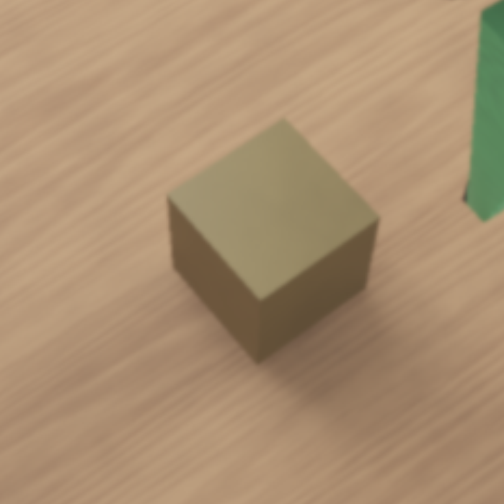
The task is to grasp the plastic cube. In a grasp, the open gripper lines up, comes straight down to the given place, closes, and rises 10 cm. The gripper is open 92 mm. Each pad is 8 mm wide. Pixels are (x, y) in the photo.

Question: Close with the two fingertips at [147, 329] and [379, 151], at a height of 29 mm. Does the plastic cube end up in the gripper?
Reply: Yes
